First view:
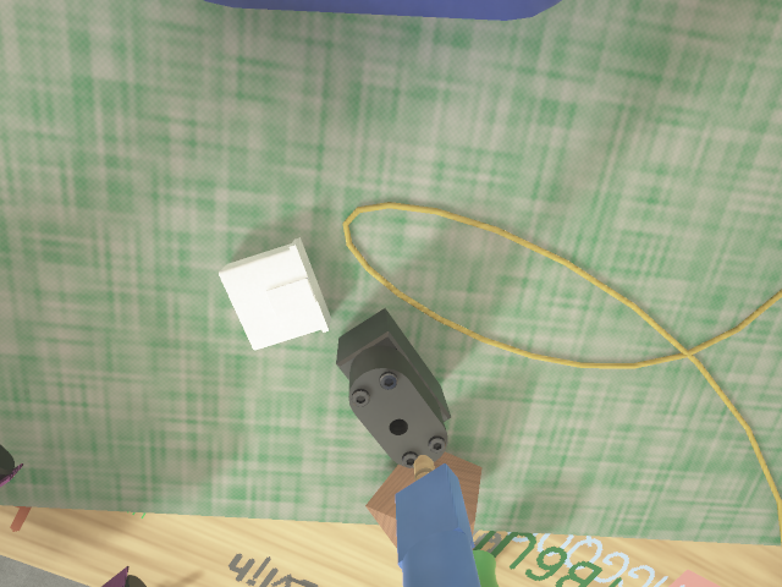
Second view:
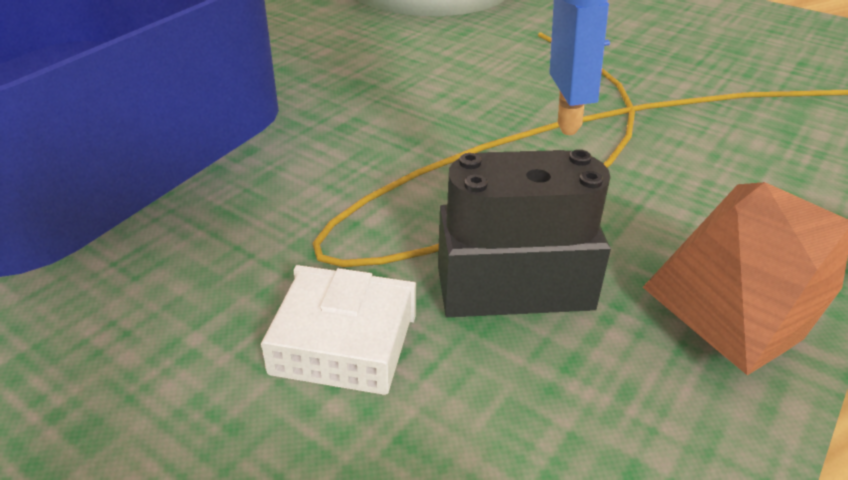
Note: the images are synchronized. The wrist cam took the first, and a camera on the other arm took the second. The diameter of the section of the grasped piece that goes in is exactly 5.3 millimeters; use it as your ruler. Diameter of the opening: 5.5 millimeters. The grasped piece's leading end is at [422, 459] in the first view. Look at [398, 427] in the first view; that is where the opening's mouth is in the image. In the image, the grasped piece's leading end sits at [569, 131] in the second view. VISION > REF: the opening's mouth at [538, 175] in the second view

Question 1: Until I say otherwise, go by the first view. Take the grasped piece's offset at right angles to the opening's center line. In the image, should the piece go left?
Yes

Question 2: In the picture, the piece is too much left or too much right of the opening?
Too much right

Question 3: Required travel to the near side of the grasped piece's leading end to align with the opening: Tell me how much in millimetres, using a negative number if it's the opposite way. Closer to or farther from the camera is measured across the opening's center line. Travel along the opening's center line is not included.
5

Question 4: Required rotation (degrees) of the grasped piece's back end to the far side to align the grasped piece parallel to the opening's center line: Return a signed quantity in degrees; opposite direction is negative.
4

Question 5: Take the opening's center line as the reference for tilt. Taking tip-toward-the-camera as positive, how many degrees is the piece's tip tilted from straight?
-4 degrees
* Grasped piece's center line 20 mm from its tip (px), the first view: [430, 515]
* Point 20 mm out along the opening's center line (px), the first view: [405, 477]
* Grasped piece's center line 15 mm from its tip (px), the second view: [574, 68]
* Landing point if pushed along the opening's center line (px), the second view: [563, 168]
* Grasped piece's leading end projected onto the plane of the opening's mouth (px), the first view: [418, 437]

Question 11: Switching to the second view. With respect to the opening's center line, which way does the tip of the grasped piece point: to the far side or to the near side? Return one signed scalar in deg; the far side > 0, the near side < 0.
2
